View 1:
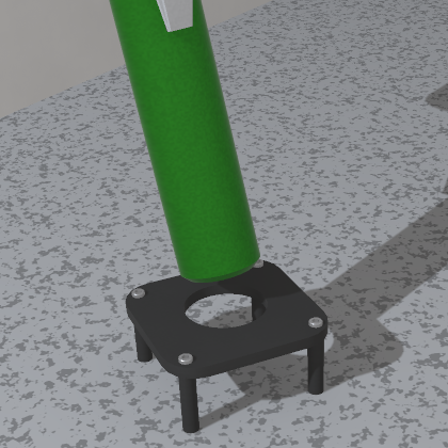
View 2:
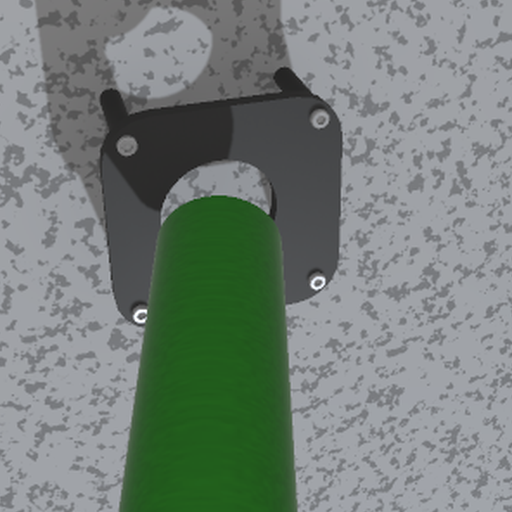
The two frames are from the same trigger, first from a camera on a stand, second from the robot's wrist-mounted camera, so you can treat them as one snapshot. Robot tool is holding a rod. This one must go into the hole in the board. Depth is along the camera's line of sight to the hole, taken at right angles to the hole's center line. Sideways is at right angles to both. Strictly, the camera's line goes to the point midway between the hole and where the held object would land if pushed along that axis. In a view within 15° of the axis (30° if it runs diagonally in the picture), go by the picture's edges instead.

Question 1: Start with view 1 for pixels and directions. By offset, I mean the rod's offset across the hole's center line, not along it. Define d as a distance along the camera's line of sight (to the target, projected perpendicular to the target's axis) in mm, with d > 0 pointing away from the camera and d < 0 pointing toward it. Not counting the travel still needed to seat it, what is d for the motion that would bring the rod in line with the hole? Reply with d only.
-2.8
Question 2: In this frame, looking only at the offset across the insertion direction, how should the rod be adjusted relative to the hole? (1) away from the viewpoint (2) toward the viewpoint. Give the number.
2
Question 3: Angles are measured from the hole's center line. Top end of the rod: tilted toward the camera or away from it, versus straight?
Away
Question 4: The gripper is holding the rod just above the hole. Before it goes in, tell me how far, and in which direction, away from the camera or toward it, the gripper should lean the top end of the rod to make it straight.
13 degrees, toward the camera
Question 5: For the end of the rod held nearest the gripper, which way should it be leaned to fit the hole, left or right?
right
